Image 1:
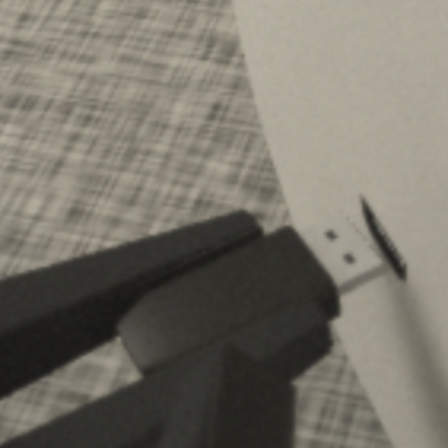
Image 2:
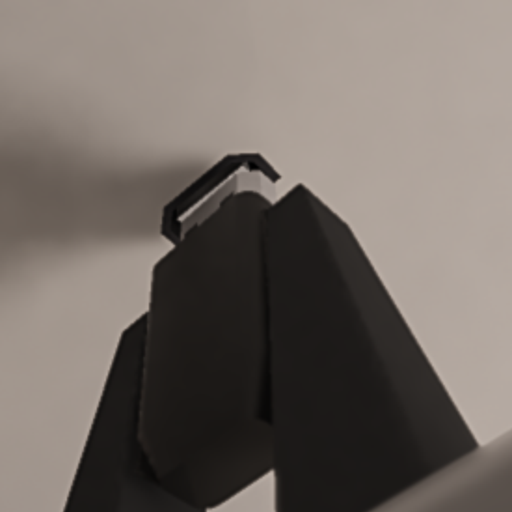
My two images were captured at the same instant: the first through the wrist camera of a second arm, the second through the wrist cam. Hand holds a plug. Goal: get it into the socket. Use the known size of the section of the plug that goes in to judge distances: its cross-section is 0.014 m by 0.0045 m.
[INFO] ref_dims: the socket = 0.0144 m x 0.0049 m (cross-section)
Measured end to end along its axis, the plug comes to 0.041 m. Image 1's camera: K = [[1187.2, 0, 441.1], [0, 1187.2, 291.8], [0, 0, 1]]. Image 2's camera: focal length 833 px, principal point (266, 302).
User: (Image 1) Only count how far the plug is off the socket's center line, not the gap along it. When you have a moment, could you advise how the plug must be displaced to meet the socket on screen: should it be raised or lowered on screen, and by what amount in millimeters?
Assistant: Lowered, 0.7 mm
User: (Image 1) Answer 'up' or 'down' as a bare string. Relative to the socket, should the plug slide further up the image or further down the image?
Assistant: down
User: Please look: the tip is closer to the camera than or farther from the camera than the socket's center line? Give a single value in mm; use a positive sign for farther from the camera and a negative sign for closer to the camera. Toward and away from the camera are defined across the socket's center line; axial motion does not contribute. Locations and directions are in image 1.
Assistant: +0.5
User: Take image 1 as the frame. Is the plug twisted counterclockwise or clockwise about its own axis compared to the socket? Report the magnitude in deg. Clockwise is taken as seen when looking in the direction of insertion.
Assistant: Counterclockwise, 5 deg
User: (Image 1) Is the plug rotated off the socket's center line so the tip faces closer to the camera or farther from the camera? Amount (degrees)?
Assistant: Farther, 1 deg
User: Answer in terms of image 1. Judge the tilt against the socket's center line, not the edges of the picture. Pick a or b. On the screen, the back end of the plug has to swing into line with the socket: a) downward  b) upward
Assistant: b
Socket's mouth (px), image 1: (383, 241)
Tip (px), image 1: (364, 244)
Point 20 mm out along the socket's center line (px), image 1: (270, 286)
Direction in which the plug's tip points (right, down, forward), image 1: [0.85, -0.44, 0.30]
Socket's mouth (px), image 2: (214, 199)
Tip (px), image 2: (221, 207)
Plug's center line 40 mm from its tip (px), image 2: (227, 458)
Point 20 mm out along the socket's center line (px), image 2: (231, 294)
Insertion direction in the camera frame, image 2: [-0.14, -0.61, 0.78]
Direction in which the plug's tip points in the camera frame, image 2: [-0.05, -0.63, 0.77]
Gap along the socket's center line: 3.0 mm
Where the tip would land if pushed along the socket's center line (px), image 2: (219, 194)
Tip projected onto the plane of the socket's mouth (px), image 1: (381, 238)
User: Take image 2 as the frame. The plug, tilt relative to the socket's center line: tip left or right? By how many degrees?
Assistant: Right, 5 deg
